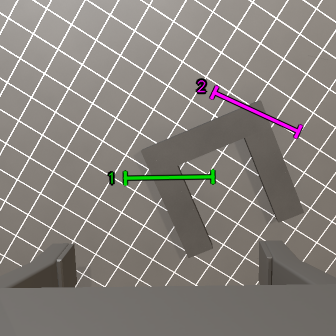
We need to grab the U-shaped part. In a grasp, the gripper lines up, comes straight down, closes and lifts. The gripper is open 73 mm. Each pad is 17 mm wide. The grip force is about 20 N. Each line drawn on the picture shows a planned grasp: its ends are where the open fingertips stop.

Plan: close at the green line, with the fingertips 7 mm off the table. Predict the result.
It's held firmly, and lifts cleanly.
